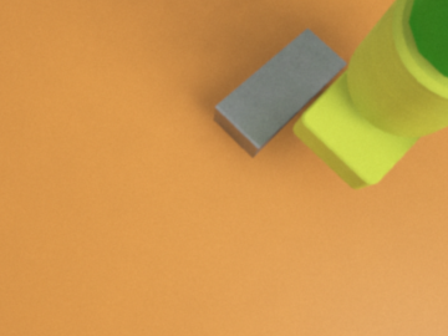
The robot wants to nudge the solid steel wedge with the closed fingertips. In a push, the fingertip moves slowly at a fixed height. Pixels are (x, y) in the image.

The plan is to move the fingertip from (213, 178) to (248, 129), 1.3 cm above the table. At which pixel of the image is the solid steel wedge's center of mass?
(269, 100)

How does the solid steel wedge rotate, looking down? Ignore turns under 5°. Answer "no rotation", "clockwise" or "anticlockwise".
no rotation
